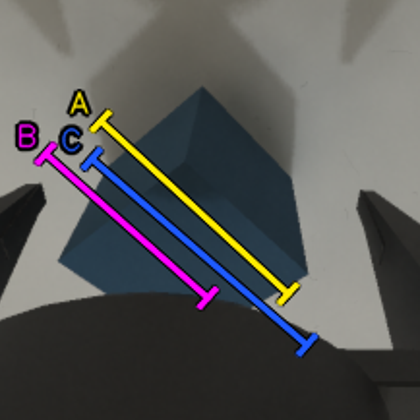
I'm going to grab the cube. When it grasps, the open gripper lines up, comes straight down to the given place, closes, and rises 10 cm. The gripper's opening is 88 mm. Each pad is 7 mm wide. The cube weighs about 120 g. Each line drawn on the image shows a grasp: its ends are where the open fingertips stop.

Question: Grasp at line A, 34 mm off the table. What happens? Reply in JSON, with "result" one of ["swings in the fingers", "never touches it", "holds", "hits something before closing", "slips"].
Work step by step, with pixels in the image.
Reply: Open fingertips: (100, 121) and (288, 293)
Way in: clear.
The fingers overlap it by 17 mm from their tips.
Width at the pads: 50 mm
Once gripped, the pads press on it head-on.
Weight: about 120 g
Center of mass: (193, 212), 7 mm horizontally from the middle of where it's gripped
The pads can hold that.
Answer: {"result": "holds"}
